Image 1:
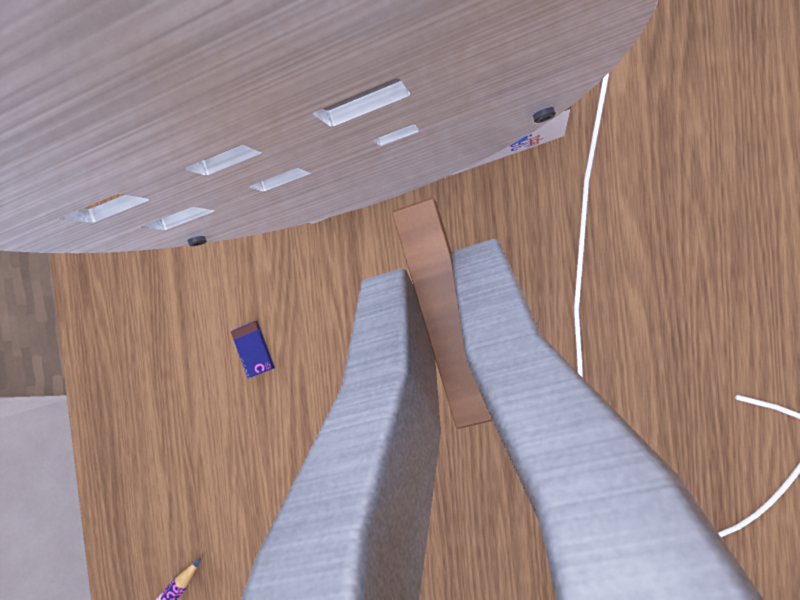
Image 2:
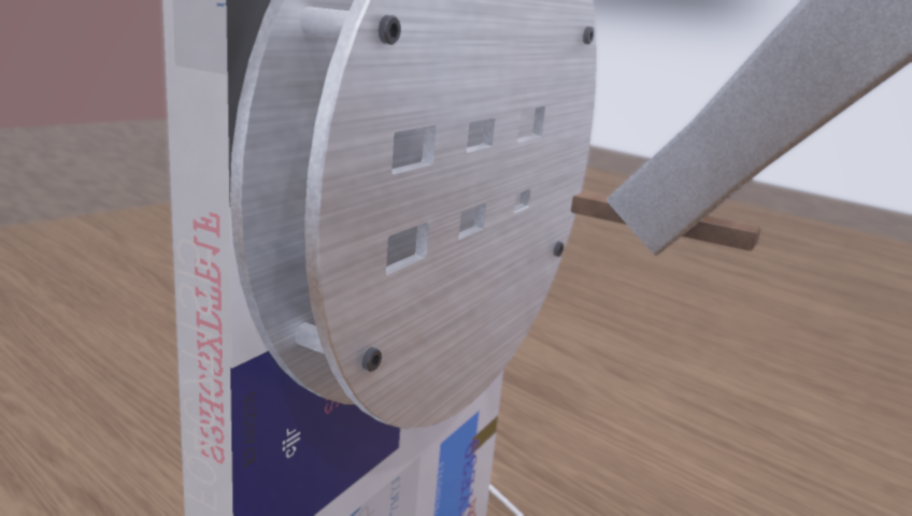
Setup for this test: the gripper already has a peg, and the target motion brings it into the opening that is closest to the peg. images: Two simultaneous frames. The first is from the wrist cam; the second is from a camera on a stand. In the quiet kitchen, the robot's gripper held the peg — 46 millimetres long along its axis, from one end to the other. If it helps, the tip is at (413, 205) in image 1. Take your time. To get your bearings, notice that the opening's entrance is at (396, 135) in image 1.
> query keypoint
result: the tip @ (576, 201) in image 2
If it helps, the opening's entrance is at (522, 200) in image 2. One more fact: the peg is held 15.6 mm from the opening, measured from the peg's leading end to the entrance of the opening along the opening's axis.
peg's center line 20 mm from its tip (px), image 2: (650, 216)

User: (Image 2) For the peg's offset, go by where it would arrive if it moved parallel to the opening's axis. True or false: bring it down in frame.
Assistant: True

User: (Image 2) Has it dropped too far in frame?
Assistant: No
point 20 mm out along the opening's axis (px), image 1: (422, 227)

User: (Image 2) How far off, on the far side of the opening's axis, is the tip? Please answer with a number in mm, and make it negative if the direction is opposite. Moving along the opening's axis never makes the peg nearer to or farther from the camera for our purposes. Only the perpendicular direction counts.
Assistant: -0.6

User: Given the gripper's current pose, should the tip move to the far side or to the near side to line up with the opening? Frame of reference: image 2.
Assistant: far side
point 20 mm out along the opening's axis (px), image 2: (590, 215)

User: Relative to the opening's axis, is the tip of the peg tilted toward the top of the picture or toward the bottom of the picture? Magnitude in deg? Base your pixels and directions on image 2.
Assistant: 0°
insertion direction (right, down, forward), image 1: [-0.27, -0.96, 0.01]
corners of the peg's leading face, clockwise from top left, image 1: (393, 210), (431, 197), (434, 200), (397, 212)
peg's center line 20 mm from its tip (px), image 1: (441, 299)
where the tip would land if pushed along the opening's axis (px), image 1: (392, 131)

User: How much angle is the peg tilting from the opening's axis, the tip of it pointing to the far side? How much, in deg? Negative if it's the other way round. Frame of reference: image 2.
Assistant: -1
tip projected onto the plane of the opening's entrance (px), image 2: (524, 190)

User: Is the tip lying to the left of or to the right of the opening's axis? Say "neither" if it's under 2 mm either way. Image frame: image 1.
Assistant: neither

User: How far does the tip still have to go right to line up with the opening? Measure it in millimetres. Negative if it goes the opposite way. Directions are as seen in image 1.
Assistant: 0.4
